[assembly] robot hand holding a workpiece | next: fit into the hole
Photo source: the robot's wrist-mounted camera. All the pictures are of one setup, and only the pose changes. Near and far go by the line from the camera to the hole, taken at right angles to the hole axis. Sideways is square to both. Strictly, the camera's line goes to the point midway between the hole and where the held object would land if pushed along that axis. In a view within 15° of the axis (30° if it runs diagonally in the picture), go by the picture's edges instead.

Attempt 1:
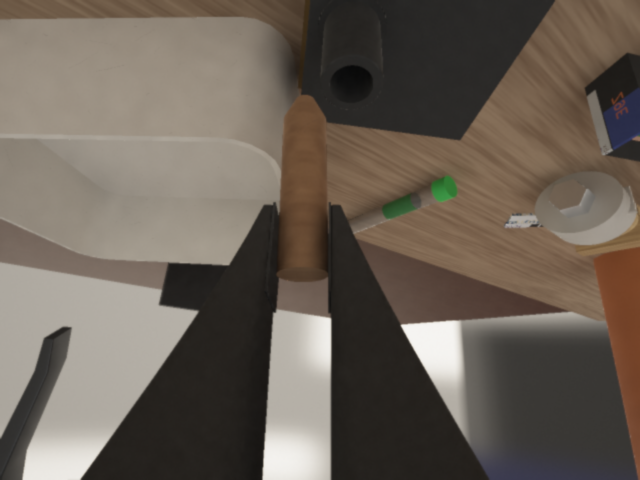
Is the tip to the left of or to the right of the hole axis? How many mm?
Left, 13.3 mm
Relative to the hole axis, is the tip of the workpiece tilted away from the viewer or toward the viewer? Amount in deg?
Toward, 5.2°
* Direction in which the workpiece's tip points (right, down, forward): [-0.01, -0.92, 0.39]
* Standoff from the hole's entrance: 2.7 mm

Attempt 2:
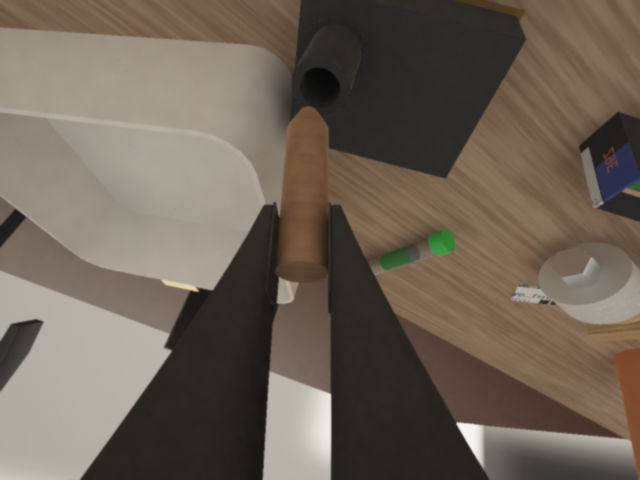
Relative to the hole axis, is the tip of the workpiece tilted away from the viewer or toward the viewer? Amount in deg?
Toward, 5.1°
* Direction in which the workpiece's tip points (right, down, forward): [0.02, -0.87, 0.49]
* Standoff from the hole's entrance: 5.0 mm

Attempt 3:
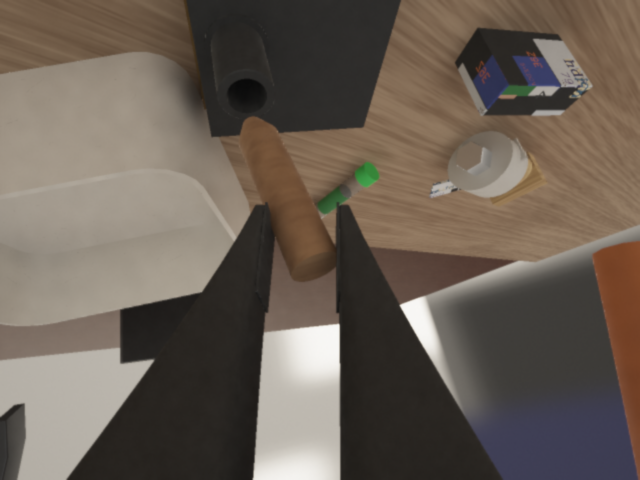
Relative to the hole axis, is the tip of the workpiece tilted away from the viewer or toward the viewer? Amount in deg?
Away, 2.5°
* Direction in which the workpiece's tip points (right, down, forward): [-0.38, -0.79, 0.49]
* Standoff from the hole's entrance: 9.8 mm

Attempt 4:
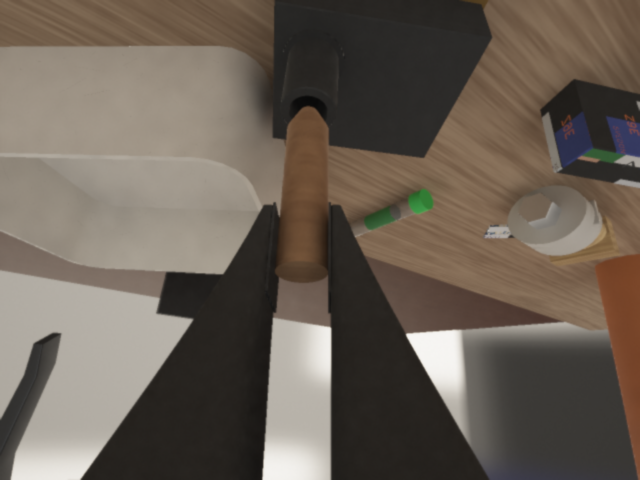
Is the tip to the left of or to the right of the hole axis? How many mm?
Right, 0.2 mm
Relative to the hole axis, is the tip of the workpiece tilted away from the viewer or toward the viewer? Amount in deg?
Away, 0.4°
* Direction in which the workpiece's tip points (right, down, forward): [0.02, -0.87, 0.49]
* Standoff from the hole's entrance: 4.0 mm

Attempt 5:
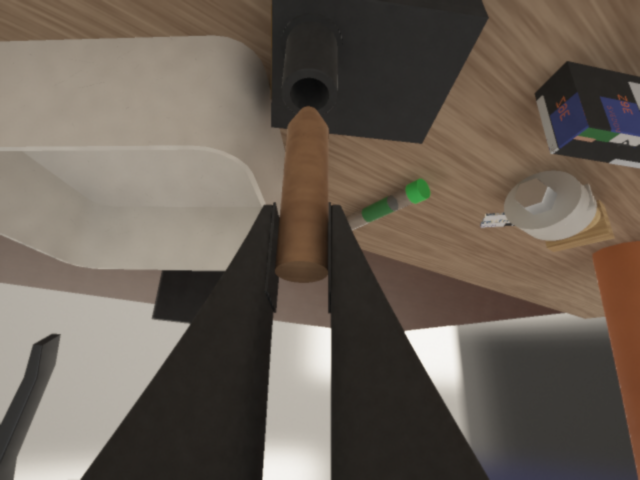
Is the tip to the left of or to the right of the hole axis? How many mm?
0.0 mm
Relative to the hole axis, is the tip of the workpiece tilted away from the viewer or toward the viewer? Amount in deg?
0.0°
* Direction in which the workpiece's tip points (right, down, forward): [0.02, -0.87, 0.49]
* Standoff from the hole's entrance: 8.9 mm

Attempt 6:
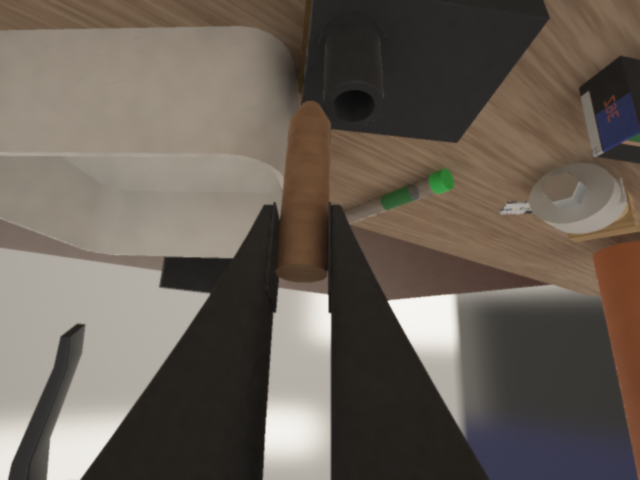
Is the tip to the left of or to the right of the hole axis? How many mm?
Left, 12.8 mm
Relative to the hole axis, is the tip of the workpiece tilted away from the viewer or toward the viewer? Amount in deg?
Away, 2.1°
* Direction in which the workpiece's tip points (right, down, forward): [0.03, -0.90, 0.44]
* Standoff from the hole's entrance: 0.3 mm

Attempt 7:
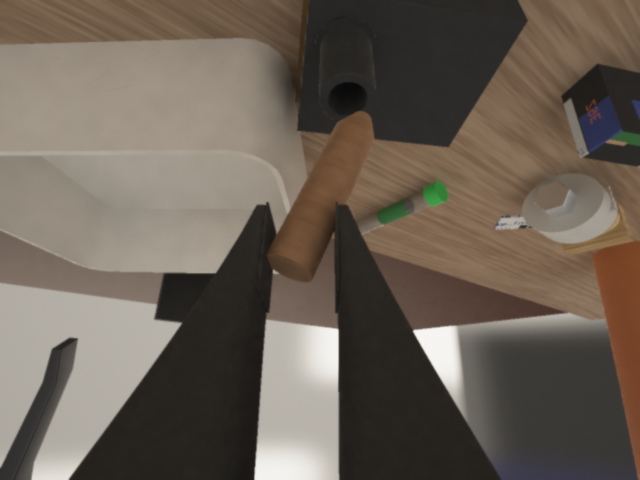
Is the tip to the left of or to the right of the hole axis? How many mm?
Right, 4.2 mm
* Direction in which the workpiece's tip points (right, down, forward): [0.38, -0.81, 0.44]
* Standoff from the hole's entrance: 9.2 mm

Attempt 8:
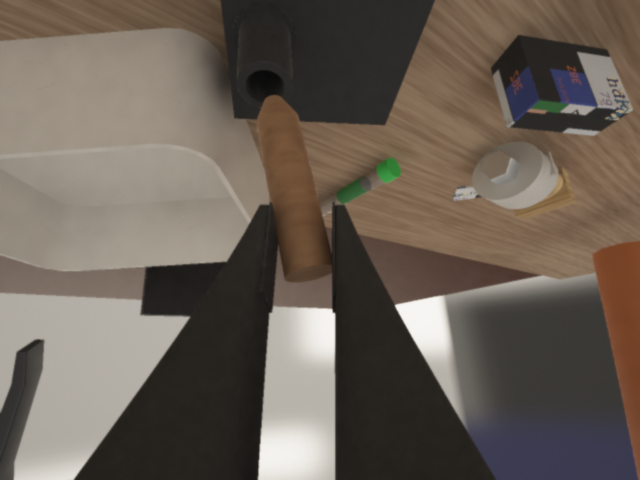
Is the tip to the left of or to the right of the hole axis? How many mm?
Right, 2.5 mm
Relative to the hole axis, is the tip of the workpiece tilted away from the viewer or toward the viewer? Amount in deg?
Toward, 3.9°
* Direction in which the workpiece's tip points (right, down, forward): [-0.21, -0.91, 0.36]
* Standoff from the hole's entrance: 13.6 mm
